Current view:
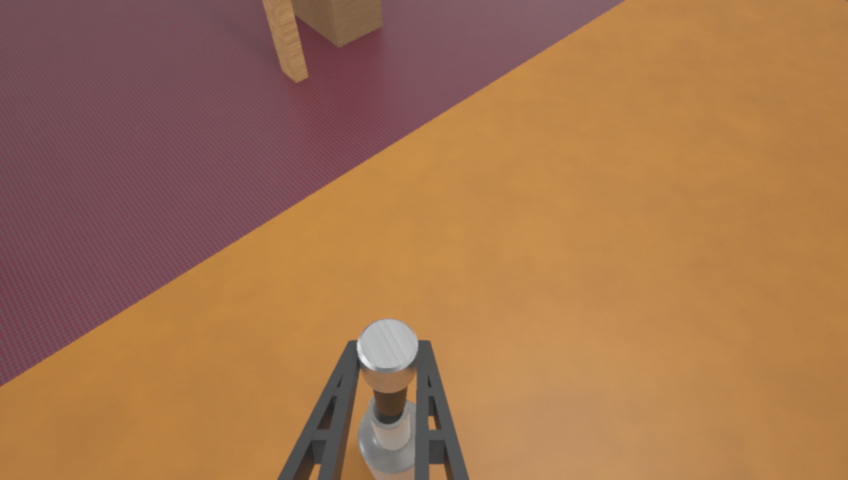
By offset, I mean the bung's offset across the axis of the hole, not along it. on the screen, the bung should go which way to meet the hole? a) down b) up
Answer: b

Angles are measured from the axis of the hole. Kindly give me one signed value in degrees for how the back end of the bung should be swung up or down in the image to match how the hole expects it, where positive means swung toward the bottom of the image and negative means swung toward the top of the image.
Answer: +6°

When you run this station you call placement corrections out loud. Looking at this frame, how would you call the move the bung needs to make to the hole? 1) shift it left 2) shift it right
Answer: 1
